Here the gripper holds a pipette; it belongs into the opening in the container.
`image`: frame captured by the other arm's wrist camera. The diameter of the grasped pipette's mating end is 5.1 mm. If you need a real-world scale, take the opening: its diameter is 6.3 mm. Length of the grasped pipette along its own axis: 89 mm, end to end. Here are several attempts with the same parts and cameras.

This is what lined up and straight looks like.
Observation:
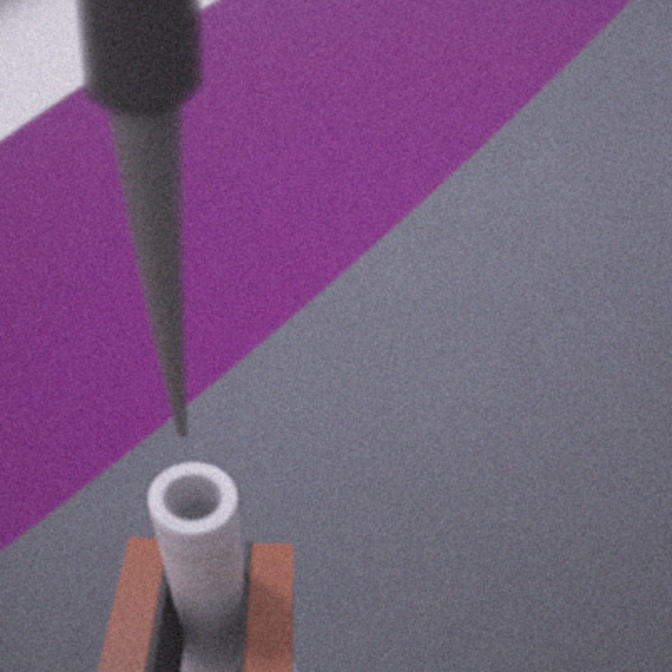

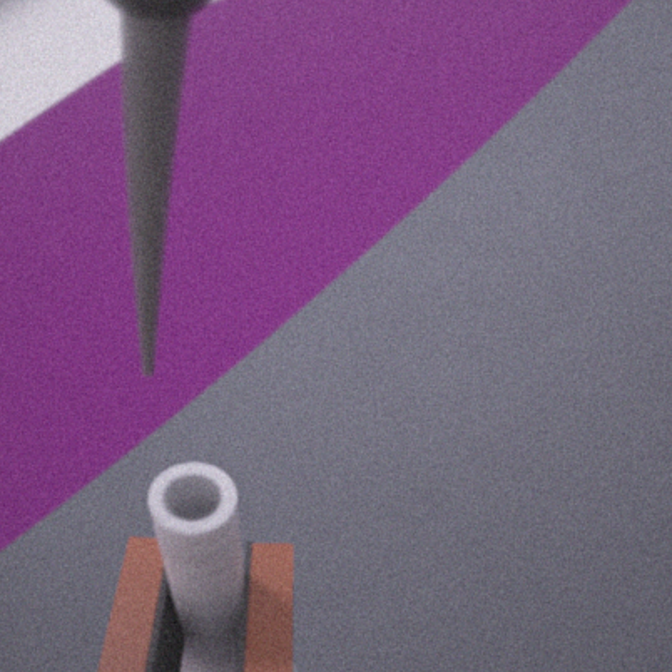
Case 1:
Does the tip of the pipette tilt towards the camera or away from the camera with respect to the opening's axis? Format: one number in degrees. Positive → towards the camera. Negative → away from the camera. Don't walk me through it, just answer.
+1
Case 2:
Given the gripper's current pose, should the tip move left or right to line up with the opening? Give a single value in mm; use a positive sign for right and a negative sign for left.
+2
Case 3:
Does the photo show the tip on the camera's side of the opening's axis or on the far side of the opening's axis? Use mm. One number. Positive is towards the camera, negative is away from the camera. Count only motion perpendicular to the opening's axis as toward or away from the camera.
-3
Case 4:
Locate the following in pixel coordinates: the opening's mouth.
(192, 496)
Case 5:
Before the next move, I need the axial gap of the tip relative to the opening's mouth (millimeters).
16

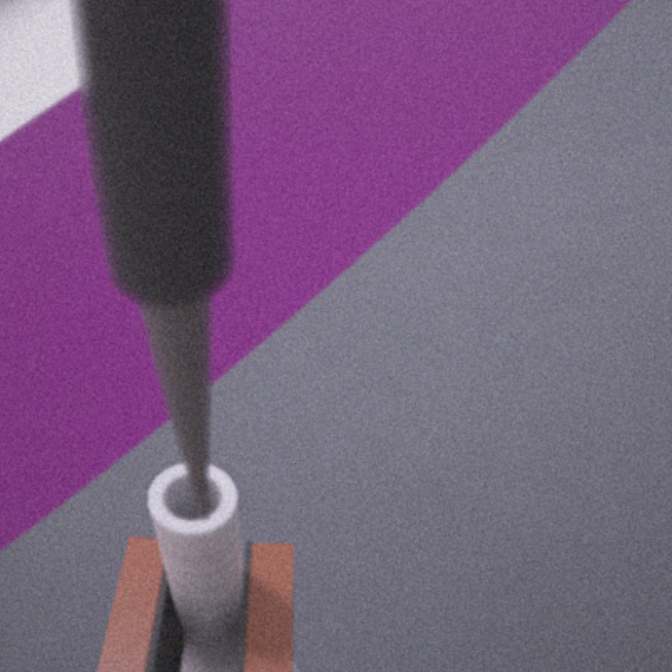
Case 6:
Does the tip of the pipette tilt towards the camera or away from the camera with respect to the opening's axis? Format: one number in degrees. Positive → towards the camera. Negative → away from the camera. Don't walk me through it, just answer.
-6
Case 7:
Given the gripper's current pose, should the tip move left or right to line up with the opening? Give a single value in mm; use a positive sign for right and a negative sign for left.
-1
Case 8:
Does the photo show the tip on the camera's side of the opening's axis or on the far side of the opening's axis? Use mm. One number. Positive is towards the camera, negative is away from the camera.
+4
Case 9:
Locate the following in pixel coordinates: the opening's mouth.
(192, 496)
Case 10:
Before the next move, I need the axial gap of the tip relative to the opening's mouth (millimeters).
2

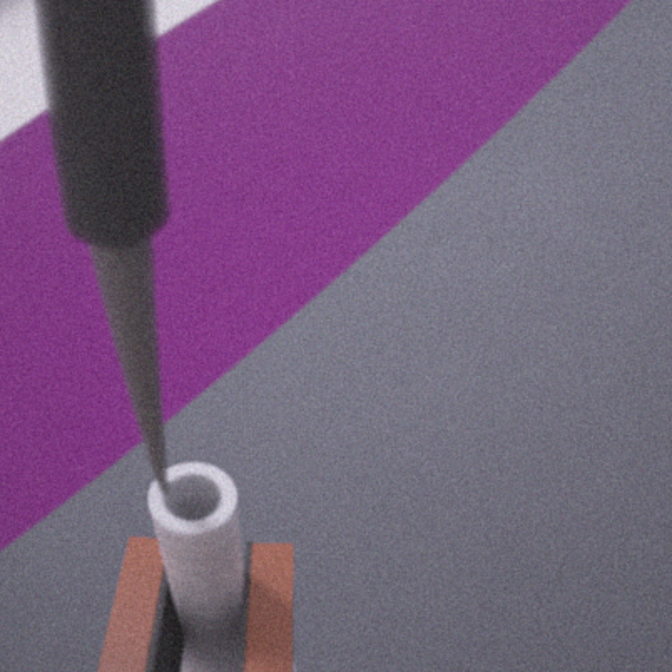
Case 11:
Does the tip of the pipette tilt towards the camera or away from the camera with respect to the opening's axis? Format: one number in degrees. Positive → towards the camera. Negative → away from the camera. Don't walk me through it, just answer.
0
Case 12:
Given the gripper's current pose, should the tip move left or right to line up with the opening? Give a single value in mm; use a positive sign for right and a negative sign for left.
+3
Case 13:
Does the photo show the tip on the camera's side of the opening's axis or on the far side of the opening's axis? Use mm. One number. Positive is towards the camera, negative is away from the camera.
-1
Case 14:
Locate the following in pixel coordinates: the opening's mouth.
(192, 496)
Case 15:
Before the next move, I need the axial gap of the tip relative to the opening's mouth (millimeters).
0

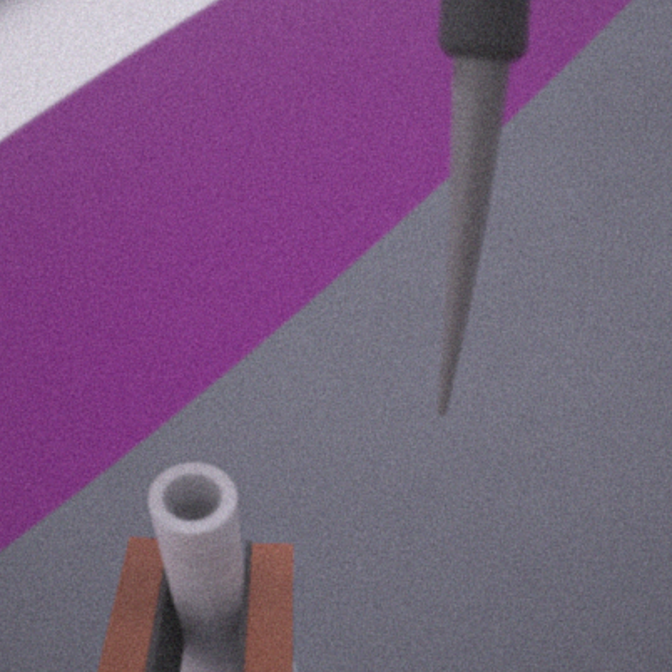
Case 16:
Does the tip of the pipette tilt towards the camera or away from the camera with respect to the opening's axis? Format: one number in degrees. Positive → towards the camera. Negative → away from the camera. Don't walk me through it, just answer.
+19
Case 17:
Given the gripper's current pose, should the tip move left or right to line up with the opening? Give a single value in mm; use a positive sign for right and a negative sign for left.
-24
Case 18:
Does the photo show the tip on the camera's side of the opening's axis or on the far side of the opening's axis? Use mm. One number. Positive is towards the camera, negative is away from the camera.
-4
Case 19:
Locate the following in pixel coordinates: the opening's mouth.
(192, 496)
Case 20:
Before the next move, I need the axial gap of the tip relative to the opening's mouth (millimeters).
11

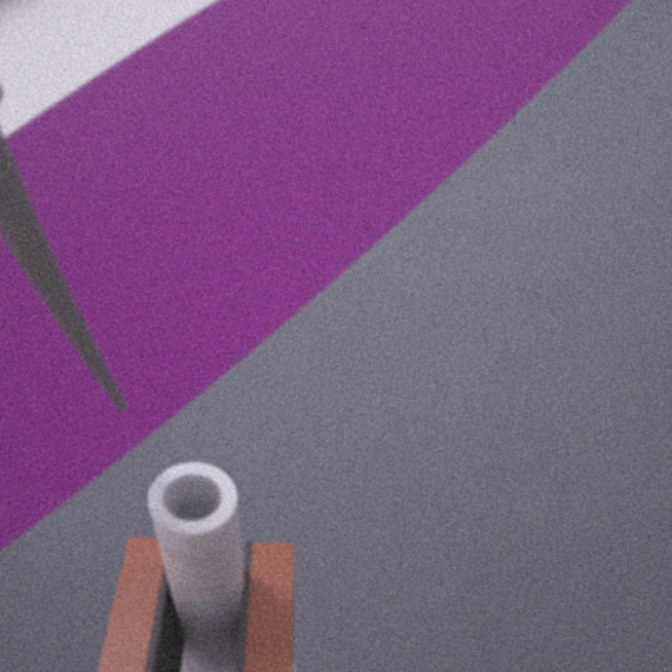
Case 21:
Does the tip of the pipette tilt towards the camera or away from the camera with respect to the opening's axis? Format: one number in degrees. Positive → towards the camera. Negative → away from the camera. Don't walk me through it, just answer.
+10
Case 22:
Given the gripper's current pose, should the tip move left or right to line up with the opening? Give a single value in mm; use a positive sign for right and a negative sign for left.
+5
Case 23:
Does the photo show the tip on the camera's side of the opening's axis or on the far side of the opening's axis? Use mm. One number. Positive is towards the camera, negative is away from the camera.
-8
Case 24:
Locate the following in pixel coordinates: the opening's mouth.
(192, 496)
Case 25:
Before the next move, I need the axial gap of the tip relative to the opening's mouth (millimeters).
7
